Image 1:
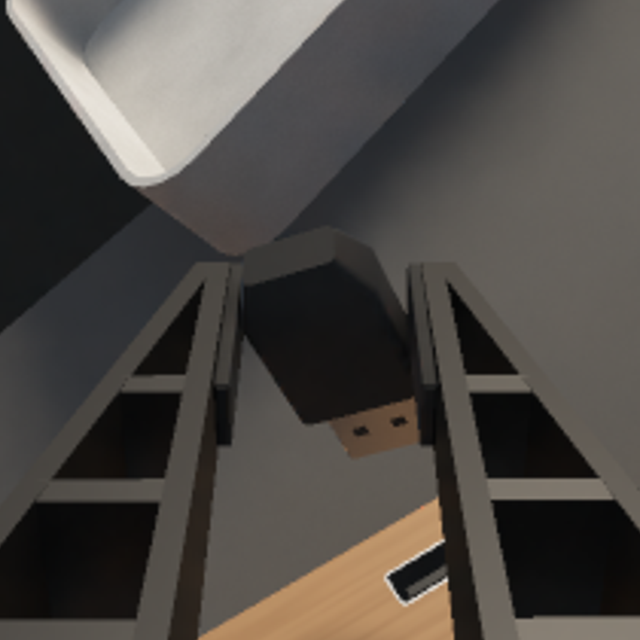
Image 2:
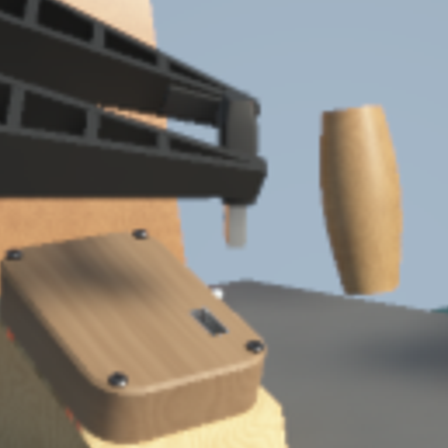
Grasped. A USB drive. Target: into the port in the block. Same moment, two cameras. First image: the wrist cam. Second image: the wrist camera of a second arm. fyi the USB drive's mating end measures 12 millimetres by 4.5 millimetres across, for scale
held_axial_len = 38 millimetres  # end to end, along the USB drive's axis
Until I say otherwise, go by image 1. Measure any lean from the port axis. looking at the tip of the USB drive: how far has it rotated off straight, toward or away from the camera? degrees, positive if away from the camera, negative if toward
+4°

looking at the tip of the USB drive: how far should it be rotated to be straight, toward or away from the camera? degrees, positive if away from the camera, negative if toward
-4°

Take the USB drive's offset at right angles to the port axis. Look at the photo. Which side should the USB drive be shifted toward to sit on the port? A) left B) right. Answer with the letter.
B

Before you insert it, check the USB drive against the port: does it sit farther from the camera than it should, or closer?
Farther

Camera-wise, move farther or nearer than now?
Nearer

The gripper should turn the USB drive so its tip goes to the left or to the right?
So the tip goes to the left.

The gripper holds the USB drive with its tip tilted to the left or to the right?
The tip is tilted to the right.

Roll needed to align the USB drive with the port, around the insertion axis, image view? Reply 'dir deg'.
ccw 26
